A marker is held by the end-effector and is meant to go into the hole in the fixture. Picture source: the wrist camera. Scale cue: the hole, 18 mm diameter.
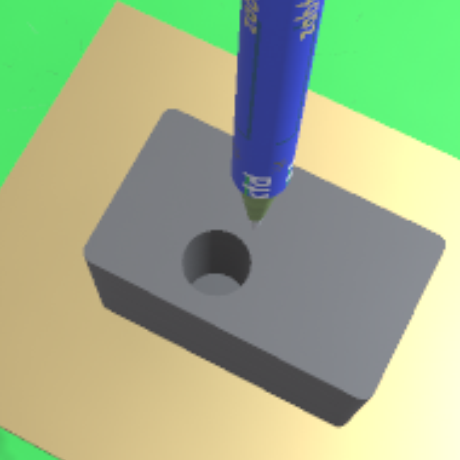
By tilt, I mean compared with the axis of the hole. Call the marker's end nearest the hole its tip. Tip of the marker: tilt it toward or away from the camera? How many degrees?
Away, 3°
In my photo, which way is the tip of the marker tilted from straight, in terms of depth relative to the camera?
Toward the camera
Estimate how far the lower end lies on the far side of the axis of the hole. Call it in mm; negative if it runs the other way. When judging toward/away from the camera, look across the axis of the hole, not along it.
+7.9
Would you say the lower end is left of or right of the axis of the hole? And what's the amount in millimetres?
Right, 8.8 mm
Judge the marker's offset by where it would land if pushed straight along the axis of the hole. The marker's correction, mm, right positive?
-8.8 mm
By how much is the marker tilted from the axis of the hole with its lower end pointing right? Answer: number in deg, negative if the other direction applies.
0
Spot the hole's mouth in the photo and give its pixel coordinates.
(216, 262)
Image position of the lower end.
(254, 227)
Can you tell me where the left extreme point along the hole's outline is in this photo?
(182, 259)
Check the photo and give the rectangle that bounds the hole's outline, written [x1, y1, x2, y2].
[182, 230, 251, 295]
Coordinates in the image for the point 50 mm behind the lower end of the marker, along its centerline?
(266, 131)
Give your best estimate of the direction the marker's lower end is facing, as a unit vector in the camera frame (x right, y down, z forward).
[0.02, 0.30, 0.95]
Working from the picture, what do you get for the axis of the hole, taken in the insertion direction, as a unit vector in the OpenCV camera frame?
[0.02, 0.26, 0.97]
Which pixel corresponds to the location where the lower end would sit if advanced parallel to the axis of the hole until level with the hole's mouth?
(252, 237)
